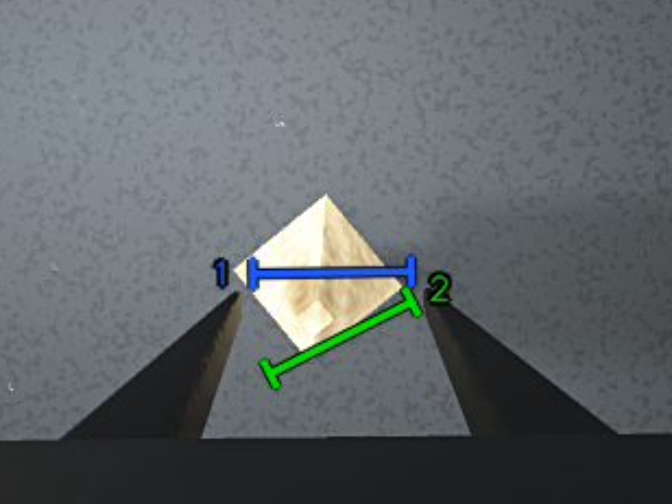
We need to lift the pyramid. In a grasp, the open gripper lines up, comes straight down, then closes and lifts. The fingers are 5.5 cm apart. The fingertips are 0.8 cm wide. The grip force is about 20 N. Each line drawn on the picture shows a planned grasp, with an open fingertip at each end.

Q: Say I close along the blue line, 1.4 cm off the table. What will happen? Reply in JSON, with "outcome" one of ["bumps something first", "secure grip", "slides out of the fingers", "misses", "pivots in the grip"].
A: {"outcome": "slides out of the fingers"}
